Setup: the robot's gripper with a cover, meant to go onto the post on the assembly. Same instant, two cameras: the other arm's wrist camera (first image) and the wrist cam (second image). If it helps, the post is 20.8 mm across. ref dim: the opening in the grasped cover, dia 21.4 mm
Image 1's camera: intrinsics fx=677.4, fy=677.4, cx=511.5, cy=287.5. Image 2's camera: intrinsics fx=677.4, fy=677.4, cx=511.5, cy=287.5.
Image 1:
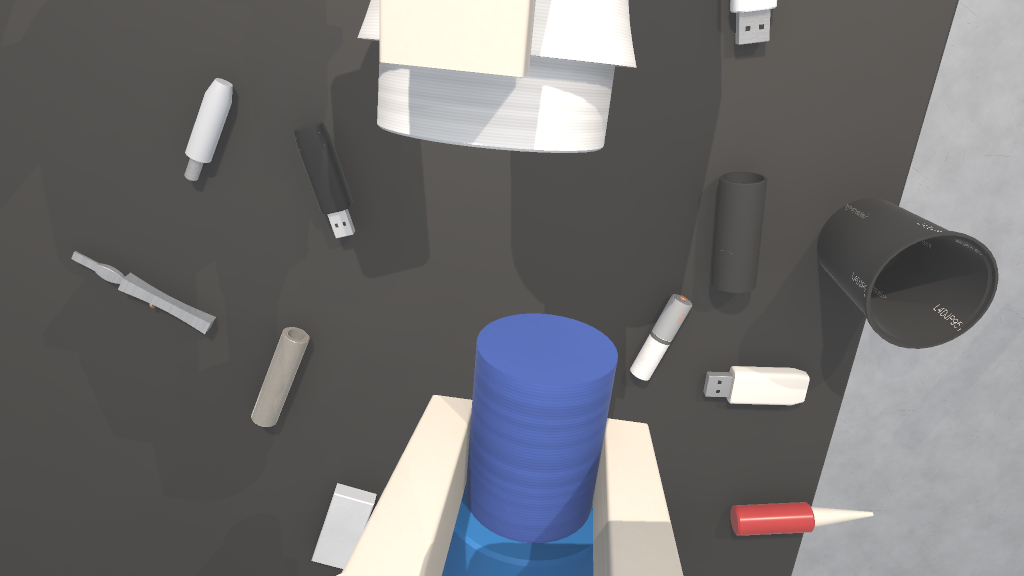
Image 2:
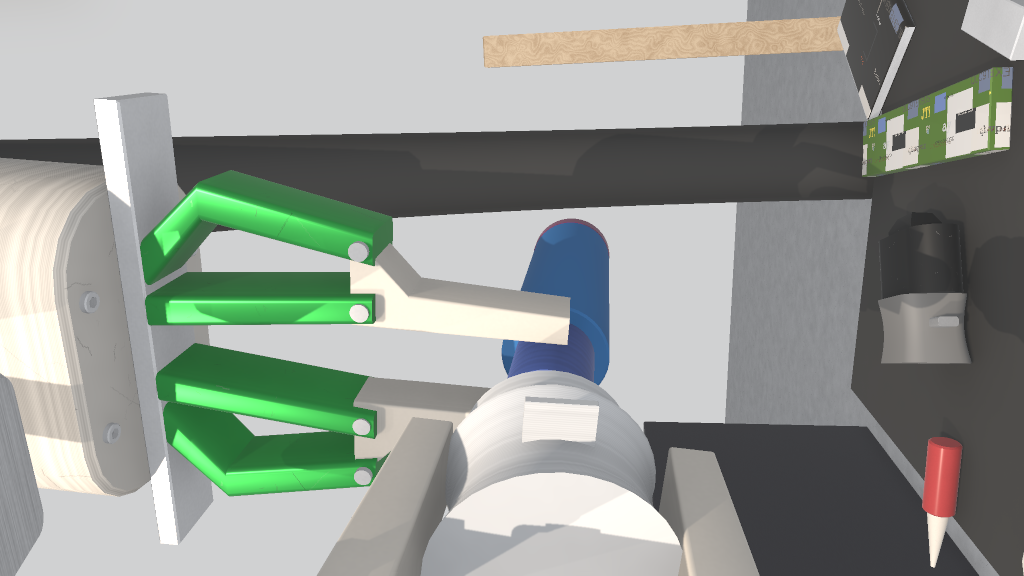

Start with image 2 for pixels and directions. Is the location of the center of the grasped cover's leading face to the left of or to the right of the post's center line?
Right
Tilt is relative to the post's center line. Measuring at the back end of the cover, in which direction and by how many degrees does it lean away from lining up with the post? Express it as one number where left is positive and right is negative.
-6.4°
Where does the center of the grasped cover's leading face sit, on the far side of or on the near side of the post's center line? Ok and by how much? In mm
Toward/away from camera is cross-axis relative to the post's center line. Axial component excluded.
Near side, 11 mm
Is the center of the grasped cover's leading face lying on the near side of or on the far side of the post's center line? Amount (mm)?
Near side, 11 mm
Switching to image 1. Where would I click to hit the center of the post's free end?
(547, 346)
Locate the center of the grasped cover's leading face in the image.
(491, 135)
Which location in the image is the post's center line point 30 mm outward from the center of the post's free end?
(572, 143)
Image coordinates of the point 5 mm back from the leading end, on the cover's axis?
(494, 96)
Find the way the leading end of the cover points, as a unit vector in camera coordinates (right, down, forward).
[-0.10, 0.94, 0.32]
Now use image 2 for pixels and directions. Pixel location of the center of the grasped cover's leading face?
(546, 444)
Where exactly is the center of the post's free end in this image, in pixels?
(545, 411)
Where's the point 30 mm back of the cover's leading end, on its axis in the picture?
(552, 568)
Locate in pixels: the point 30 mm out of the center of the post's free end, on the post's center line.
(532, 494)
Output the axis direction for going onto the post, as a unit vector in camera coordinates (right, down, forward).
[0.13, -0.34, 0.93]
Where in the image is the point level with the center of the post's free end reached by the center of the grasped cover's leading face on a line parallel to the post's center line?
(557, 369)
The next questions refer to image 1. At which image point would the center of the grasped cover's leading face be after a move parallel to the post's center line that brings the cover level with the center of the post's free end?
(476, 331)
